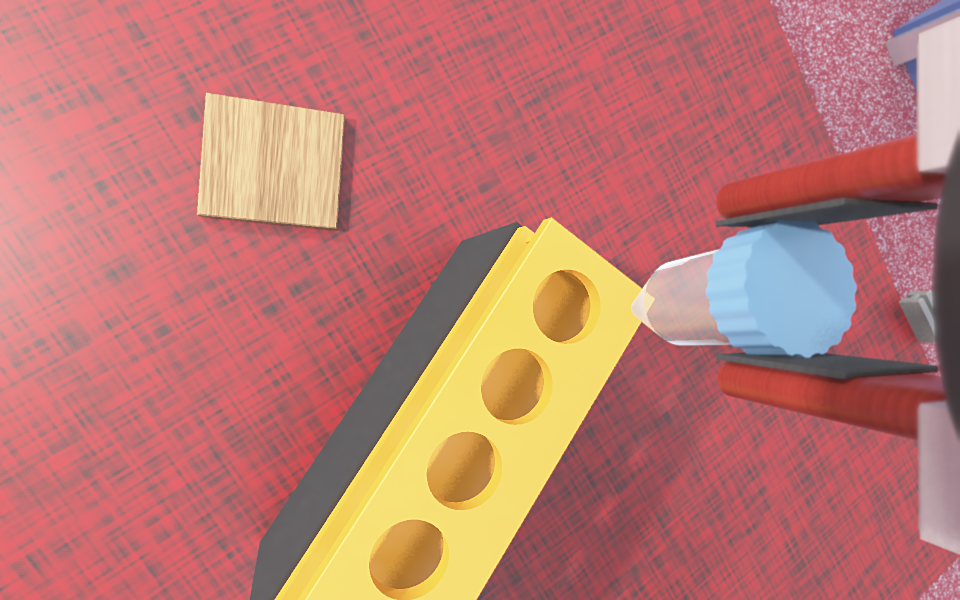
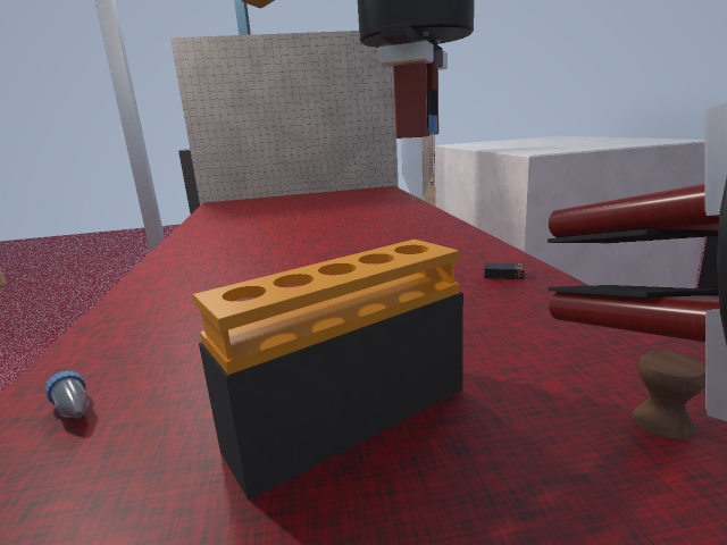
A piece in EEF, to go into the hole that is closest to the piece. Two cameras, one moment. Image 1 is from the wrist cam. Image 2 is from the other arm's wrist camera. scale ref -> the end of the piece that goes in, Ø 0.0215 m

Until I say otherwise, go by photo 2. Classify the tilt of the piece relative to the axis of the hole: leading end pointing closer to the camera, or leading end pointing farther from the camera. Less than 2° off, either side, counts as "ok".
Closer
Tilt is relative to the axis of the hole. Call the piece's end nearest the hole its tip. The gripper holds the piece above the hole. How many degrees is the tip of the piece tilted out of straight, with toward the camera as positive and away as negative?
+5°
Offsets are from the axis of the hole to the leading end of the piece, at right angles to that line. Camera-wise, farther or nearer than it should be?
Nearer
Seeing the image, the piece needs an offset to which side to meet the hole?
The left
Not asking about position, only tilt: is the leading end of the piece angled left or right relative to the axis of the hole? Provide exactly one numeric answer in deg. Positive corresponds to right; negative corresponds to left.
-1
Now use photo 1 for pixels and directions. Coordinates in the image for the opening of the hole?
[567, 306]
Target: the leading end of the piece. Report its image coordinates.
[639, 308]
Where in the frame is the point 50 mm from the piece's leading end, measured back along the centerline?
[776, 290]
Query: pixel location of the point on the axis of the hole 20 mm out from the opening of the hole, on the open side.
[595, 307]
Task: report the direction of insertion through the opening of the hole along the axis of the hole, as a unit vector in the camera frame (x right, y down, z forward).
[-0.29, -0.01, 0.96]
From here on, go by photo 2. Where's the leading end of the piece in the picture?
[417, 201]
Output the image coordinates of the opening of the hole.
[411, 249]
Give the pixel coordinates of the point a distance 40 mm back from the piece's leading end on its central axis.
[417, 142]
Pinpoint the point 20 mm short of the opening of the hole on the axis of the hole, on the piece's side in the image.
[410, 222]
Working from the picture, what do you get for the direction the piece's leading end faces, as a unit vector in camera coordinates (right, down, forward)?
[0.03, 0.97, 0.23]
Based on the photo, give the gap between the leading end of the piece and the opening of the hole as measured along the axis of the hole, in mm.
35 mm
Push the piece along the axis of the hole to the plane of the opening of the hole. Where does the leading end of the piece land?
[418, 249]
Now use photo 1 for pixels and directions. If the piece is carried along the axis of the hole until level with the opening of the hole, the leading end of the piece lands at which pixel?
[582, 306]
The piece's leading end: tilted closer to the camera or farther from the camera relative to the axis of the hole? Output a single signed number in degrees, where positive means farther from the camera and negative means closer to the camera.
0
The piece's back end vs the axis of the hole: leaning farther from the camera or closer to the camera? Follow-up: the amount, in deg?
0°
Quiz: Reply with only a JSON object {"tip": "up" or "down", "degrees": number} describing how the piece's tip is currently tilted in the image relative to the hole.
{"tip": "down", "degrees": 5}
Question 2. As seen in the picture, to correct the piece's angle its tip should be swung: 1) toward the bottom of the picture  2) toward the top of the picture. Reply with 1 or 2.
2
